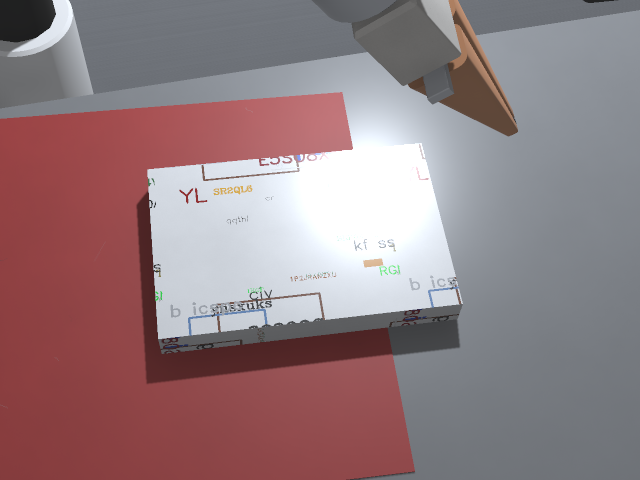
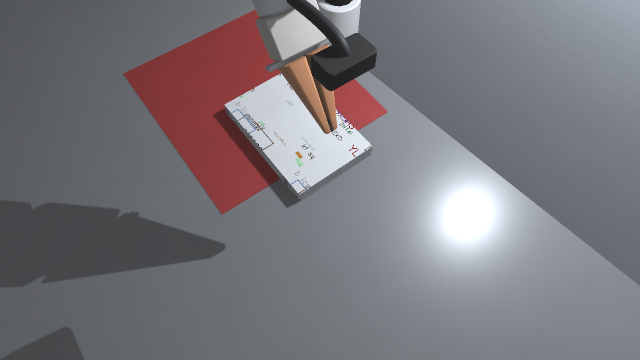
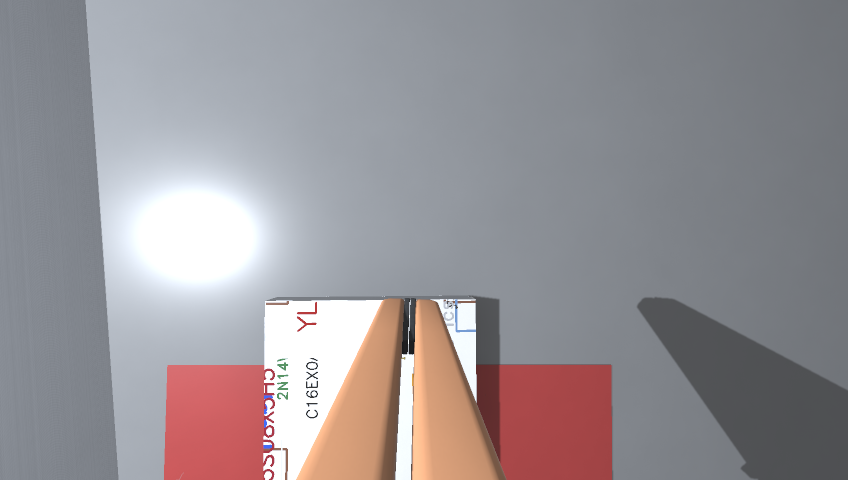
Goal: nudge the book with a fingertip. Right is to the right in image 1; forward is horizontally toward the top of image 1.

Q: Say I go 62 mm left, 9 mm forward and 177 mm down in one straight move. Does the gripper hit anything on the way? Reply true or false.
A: true
